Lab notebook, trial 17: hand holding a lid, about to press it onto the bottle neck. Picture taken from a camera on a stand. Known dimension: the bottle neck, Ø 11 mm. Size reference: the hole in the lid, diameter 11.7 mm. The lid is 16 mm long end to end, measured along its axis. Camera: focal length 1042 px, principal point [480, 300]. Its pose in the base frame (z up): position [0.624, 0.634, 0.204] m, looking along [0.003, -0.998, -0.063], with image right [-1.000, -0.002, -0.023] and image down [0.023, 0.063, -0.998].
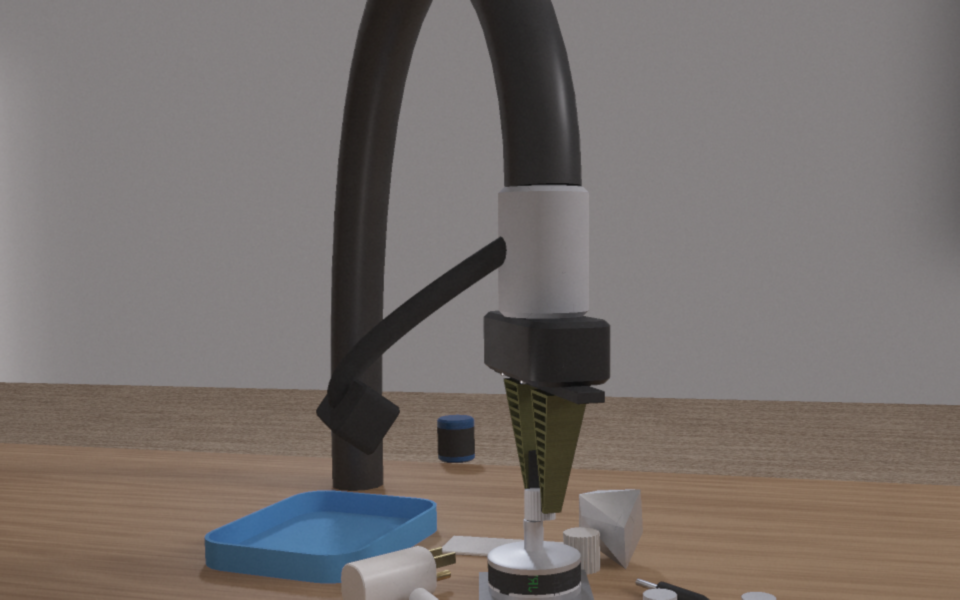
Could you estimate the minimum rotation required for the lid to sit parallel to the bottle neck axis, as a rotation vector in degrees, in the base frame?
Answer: [-8, 1, 0]
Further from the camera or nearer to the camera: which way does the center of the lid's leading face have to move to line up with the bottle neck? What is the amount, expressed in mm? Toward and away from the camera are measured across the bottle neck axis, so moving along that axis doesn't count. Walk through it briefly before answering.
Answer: Bottom at [540, 518], bottle neck at [533, 519]
Gap along the axis ≈ 2.1 mm
Pushed straight on, it lands at [540, 522]
Its miss has a component of 3.3 px nearer to the camera
Scale that way ≈ 0.49 px/mm
Offset = 3.3 / 0.49 = 6.7 mm
Answer: further, 6.7 mm
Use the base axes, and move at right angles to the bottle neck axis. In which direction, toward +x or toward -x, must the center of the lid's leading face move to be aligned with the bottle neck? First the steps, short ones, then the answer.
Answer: Move to the right ≈ -3.8 mm, along [-1.00, 0.05, 0.00]
Move further from the camera ≈ 6.7 mm, along [-0.05, -1.00, 0.00]
x: -3.8 × -1.0 + 6.7 × -0.05 = 3.5 mm
Answer: +x
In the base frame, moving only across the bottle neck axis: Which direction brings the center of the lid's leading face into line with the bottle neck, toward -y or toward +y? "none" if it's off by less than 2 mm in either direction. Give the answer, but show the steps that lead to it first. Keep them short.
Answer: Move to the right ≈ -3.8 mm, along [-1.00, 0.05, 0.00]
Move further from the camera ≈ 6.7 mm, along [-0.05, -1.00, 0.00]
y: -3.8 × 0.05 + 6.7 × -1.0 = -6.9 mm
Answer: -y
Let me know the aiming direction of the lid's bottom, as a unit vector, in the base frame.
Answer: [0.01, 0.14, -0.99]
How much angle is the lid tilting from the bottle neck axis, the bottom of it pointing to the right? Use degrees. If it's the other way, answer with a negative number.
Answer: 0
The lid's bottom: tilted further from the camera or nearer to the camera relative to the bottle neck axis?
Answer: nearer
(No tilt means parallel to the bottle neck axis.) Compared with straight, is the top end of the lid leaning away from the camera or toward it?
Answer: Away
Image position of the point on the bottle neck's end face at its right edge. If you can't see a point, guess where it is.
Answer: [543, 519]
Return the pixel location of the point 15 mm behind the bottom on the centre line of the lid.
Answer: [539, 491]
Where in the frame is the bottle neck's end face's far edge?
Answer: [533, 516]
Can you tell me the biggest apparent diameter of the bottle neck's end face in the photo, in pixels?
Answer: 19 px
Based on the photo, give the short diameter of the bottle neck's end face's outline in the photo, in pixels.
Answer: 5 px
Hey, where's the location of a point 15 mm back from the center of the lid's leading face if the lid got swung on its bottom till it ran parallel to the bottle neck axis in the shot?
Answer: [539, 492]
